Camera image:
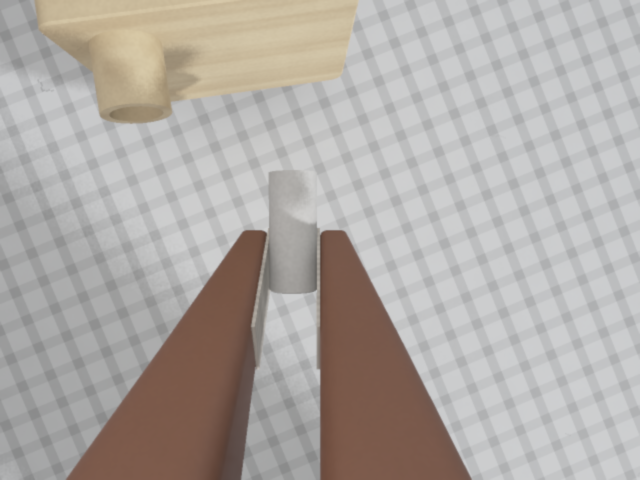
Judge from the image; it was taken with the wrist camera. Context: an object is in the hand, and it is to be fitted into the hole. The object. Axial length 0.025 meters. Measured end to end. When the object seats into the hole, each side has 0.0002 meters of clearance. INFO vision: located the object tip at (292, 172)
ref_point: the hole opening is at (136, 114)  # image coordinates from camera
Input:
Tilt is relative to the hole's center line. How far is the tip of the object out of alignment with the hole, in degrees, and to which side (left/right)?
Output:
7.6 degrees, right

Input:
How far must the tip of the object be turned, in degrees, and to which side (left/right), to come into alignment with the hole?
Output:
7.6 degrees, left

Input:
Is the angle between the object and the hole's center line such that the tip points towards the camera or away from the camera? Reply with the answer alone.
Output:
Towards

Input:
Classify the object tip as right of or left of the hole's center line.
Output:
Right

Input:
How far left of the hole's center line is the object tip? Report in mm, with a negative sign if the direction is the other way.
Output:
-30.3
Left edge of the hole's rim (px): (110, 116)
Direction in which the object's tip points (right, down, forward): [-0.01, -1.00, -0.04]
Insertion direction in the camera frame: [-0.15, -0.99, -0.01]
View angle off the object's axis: 84.1°
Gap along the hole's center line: 16.8 mm
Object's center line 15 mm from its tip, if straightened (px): (303, 242)
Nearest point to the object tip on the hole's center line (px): (148, 193)
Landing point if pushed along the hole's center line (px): (281, 94)
